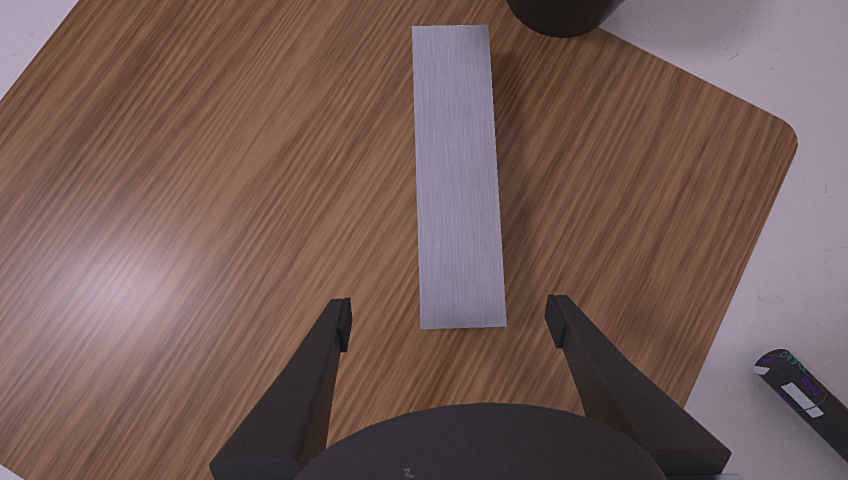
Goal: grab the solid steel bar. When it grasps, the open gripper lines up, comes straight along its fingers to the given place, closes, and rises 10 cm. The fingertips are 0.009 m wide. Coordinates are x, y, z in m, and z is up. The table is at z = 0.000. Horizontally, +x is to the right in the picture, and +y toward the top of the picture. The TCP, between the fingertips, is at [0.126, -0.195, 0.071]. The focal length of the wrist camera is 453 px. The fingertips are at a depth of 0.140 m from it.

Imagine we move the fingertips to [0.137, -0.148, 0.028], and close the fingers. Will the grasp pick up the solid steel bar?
No

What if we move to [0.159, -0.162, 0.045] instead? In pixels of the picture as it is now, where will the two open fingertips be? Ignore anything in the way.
[449, 221] and [607, 219]

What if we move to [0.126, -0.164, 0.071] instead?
[354, 211] and [541, 208]
